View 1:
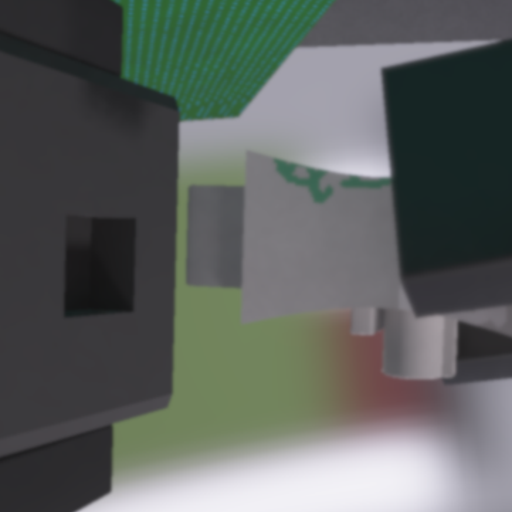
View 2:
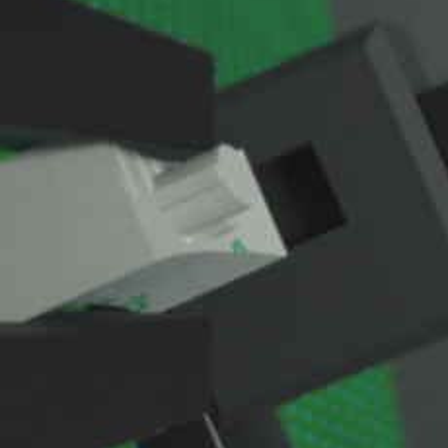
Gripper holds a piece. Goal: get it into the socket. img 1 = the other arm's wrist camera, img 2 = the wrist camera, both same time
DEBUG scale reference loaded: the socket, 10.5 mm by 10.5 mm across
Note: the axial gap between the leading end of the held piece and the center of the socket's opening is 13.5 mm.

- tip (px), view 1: (208, 236)
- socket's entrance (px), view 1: (102, 264)
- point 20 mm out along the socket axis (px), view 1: (273, 271)
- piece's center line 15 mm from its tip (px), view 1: (358, 241)
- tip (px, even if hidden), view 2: (222, 234)
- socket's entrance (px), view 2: (289, 199)
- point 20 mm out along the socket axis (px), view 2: (219, 217)
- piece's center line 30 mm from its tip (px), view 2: (42, 232)
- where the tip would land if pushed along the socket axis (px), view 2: (269, 220)
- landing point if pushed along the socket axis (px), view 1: (94, 233)
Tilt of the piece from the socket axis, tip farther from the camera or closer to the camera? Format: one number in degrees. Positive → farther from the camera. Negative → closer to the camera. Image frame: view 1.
-7
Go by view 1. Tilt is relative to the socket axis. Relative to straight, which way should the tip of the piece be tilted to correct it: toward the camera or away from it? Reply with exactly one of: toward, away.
away
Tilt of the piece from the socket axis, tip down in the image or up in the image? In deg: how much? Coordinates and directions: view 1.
up, 1°
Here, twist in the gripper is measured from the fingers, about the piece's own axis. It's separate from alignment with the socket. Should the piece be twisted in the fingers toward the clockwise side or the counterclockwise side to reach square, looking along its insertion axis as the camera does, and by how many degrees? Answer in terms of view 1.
the clockwise side, 24 degrees
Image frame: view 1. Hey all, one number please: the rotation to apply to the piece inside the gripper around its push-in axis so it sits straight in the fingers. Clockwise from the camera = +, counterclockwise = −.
24°
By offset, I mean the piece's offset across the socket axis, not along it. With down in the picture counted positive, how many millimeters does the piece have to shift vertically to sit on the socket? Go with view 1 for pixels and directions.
3 mm
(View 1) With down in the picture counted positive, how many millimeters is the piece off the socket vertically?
-3 mm
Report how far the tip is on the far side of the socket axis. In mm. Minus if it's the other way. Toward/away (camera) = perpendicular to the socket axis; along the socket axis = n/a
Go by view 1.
-1
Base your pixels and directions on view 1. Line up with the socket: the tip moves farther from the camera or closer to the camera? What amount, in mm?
farther, 1 mm
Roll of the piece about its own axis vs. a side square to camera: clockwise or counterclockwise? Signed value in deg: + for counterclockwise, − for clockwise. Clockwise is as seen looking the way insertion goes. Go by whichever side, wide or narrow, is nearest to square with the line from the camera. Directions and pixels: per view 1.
0
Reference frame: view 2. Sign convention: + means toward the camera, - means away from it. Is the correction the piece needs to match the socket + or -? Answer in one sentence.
The correction is +.
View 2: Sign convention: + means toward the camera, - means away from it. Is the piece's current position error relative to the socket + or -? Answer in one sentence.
The error is -.
